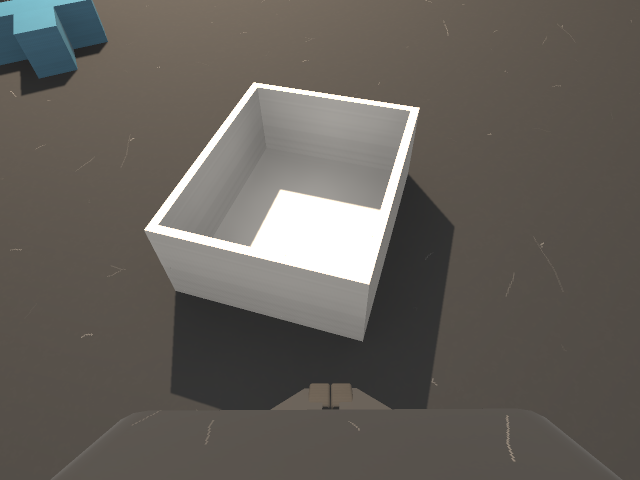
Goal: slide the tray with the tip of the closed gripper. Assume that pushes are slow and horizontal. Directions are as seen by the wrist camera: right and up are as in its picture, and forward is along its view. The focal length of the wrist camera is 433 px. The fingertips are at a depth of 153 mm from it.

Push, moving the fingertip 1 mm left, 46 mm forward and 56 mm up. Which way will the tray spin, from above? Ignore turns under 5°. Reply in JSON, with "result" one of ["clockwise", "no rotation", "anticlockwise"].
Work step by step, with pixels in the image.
The push goes from (330, 400) to (325, 241).
In the image, it goes mostly up.
The center of mass is at (302, 204).
The push's line passes right of the center of mass.
Pushing up, right of the center of mass, turns it counterclockwise.
Answer: {"result": "anticlockwise"}

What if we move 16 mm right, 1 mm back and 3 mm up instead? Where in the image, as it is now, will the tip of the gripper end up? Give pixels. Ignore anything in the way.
(375, 391)
